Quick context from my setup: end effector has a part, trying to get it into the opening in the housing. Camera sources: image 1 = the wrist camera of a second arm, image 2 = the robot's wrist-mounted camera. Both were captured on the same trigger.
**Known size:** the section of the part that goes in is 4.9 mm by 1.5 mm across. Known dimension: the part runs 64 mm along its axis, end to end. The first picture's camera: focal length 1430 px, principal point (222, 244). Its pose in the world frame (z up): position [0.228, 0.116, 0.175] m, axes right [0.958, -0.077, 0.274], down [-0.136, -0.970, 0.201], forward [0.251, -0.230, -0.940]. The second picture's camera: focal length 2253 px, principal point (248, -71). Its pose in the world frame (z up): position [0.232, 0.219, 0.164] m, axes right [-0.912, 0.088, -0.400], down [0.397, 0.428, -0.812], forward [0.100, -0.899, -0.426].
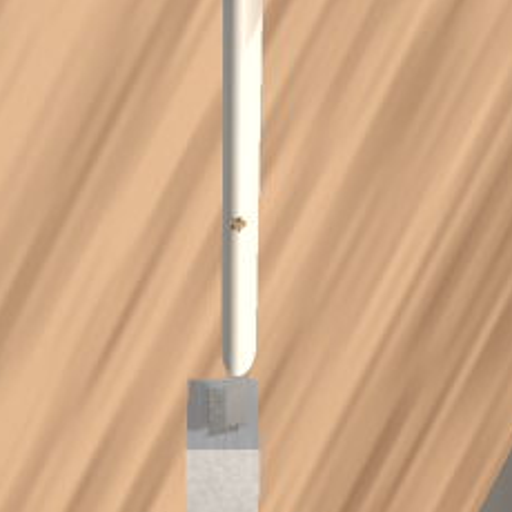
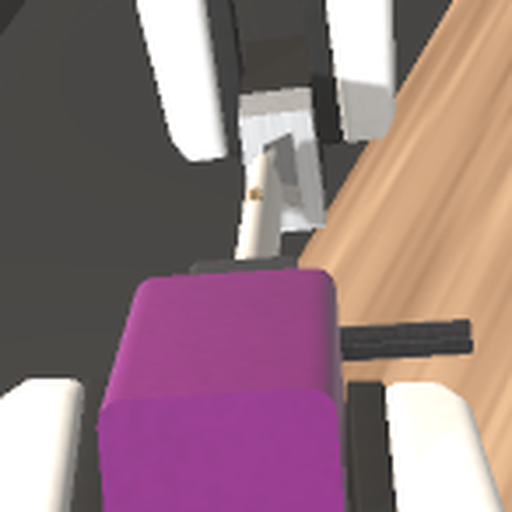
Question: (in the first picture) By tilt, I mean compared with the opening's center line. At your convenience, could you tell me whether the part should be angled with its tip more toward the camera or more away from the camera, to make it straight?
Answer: Toward
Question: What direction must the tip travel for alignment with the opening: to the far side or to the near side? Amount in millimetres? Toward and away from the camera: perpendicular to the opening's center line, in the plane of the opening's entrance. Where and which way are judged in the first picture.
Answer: Near side, 0.4 mm
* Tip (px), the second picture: (267, 181)
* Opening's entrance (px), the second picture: (282, 172)
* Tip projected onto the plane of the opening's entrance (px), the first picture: (237, 409)
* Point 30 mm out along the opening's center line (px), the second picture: (277, 324)
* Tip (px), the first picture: (238, 406)
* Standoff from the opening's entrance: 0.3 mm
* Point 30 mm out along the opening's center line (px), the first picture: (222, 21)
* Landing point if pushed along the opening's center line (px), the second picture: (267, 180)
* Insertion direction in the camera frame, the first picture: [0.00, 0.88, 0.48]
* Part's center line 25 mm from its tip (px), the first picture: (241, 99)
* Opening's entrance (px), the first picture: (222, 413)
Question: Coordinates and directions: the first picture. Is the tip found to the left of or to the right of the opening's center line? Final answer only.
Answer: Right
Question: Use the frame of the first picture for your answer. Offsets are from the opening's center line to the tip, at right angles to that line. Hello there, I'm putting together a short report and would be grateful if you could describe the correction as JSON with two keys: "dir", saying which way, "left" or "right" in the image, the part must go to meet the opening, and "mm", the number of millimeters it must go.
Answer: {"dir": "left", "mm": 1.1}
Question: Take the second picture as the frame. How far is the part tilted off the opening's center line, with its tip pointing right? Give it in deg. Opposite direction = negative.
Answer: 1
